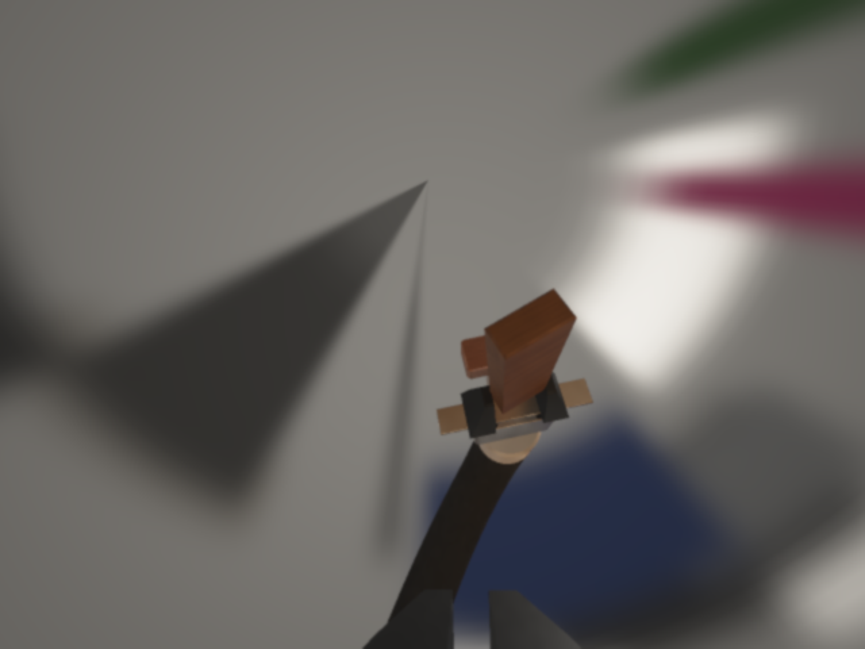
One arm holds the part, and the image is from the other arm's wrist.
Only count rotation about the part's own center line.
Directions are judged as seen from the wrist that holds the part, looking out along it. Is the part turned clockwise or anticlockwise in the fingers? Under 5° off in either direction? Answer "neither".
clockwise
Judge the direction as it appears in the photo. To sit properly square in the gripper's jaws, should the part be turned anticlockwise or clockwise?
clockwise
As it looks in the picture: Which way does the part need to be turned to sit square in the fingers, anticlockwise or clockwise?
clockwise
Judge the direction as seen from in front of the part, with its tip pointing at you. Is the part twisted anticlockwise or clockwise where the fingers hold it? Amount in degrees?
18.2° anticlockwise
